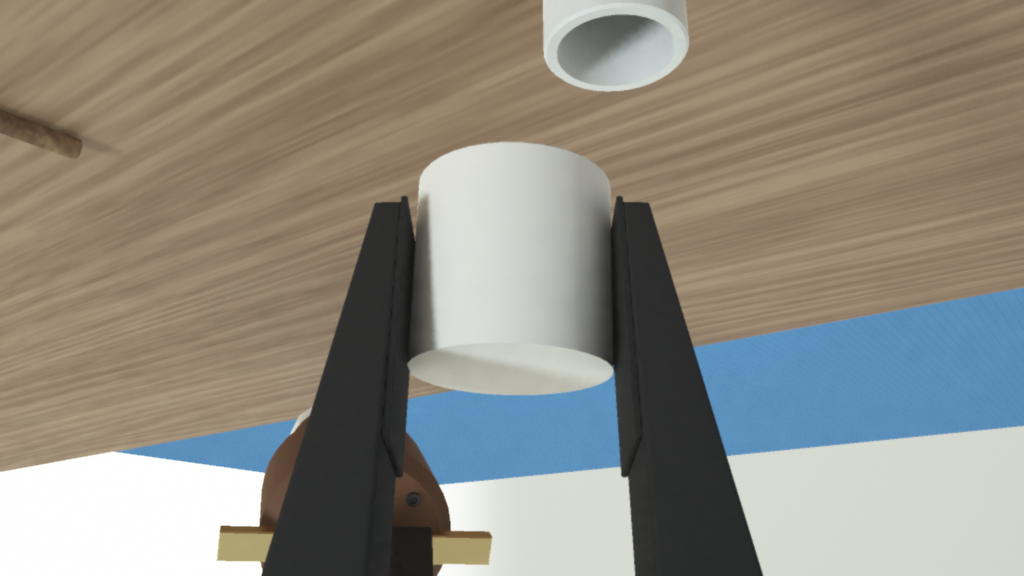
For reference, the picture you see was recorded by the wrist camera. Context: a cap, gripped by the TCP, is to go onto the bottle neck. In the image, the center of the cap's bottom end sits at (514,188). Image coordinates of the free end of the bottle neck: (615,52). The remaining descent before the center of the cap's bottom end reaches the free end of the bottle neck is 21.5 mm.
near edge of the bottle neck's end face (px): (618,7)
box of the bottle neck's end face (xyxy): [546, 7, 686, 91]
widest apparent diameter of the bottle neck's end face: 140 px
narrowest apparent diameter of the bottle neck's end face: 82 px
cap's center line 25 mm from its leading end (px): (510,364)
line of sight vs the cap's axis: 63°
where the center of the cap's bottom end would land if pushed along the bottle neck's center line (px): (514,56)
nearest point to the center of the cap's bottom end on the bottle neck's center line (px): (622,185)
